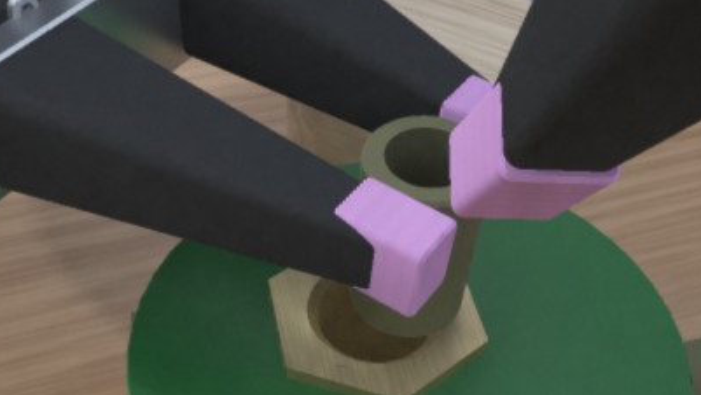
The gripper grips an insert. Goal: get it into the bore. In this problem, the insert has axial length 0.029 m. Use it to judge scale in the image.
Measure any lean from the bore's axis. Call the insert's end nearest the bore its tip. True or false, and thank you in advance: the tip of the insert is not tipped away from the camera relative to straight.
False
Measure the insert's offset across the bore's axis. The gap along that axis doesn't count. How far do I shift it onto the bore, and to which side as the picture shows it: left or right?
4.7 mm to the left
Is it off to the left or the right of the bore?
right
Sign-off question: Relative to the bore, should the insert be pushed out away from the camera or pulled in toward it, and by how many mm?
In toward the camera, 2.5 mm
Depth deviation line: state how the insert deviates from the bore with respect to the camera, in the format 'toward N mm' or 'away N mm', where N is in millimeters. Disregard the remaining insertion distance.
away 2.5 mm
